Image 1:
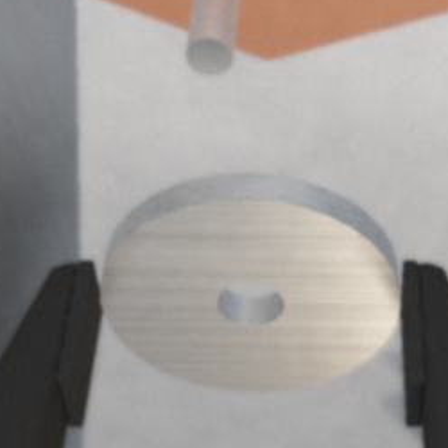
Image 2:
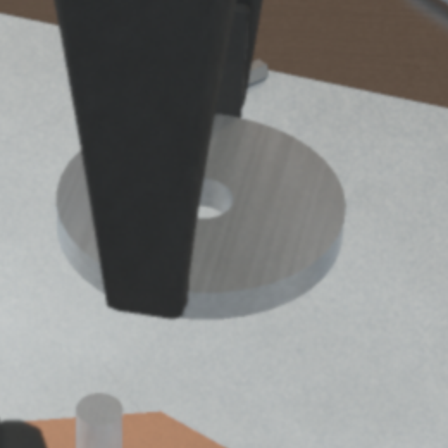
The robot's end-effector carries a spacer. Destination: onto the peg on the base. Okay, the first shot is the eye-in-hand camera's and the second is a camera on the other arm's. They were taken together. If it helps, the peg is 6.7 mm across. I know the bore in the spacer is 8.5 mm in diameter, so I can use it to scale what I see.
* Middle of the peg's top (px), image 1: (209, 57)
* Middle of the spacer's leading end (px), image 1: (252, 276)
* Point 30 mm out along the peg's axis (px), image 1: (192, 212)
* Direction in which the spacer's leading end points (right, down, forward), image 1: [0.00, -0.71, 0.70]
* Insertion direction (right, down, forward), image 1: [0.00, -0.71, 0.70]
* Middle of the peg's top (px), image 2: (99, 409)
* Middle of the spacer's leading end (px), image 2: (198, 226)
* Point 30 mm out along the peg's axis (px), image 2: (101, 246)
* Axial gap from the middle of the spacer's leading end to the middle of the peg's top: 30.2 mm
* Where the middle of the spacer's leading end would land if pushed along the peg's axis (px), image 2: (189, 389)
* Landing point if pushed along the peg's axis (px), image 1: (261, 120)
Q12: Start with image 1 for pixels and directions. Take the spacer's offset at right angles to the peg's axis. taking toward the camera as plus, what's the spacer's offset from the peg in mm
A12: -10.8 mm
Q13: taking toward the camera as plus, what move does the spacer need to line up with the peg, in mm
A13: +10.8 mm
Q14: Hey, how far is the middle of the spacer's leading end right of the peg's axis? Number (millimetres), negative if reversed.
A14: 8.2
